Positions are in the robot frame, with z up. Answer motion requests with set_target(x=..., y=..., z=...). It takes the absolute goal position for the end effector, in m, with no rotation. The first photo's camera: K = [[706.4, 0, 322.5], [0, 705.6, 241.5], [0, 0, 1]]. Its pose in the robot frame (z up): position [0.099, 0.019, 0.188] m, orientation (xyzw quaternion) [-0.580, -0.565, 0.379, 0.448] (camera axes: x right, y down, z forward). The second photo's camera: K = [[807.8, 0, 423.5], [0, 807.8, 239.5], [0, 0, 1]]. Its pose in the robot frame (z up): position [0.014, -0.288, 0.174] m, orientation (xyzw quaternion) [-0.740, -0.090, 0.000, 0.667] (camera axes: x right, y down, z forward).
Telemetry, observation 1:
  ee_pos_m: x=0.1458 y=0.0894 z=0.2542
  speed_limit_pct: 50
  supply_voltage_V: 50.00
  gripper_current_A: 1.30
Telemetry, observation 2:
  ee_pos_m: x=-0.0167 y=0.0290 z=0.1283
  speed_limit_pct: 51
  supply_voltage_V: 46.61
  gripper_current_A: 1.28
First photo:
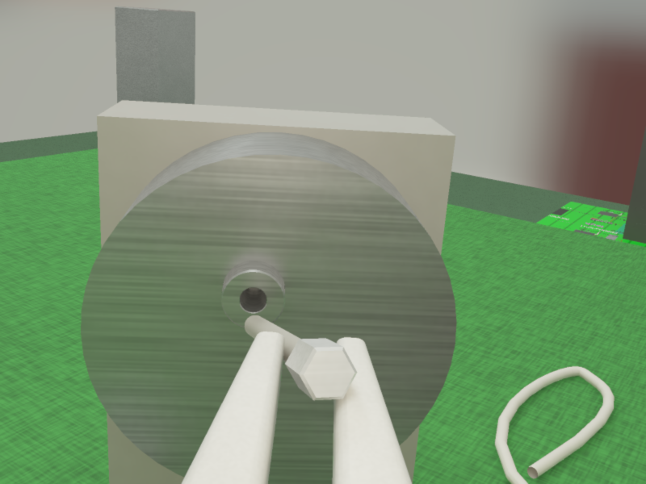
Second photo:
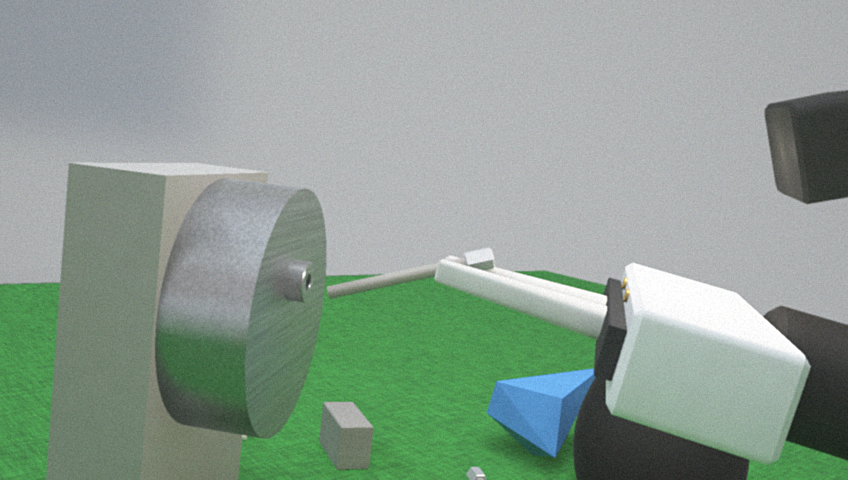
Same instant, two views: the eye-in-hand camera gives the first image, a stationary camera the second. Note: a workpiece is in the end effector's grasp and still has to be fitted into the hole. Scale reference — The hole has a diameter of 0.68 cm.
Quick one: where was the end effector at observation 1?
x=0.1458 y=0.0894 z=0.2542

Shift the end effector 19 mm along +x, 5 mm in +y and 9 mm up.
set_target(x=0.0023, y=0.0340, z=0.1373)
